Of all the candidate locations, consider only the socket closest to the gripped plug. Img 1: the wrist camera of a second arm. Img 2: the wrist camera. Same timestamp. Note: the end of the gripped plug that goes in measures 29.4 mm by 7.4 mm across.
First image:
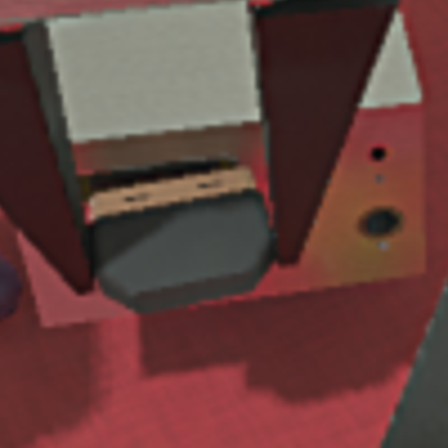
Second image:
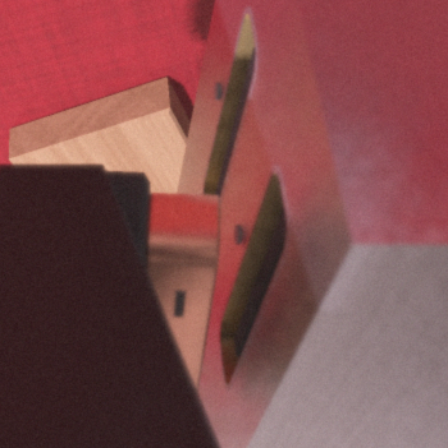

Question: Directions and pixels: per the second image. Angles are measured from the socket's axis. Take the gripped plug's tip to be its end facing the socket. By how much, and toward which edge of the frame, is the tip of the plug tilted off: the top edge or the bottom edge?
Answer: 4° toward the bottom edge
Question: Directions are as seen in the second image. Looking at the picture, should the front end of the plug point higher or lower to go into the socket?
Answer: higher
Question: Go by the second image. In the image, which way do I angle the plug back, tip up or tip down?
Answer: Tip up
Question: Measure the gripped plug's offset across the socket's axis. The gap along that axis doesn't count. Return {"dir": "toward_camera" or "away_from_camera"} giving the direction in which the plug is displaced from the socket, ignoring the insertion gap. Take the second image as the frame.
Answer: {"dir": "away_from_camera"}
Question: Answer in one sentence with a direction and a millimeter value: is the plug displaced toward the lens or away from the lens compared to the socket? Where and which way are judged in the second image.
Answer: It is displaced 2.5 mm away from the lens.
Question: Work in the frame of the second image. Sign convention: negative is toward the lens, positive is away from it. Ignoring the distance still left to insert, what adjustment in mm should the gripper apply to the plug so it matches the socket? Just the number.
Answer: -2.5
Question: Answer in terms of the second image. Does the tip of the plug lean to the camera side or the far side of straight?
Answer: It leans to the camera side, by 7°.
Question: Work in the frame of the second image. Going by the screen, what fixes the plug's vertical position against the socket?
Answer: Bring it higher
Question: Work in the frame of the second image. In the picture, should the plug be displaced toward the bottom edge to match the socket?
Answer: No
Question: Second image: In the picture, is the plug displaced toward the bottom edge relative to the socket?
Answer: Yes
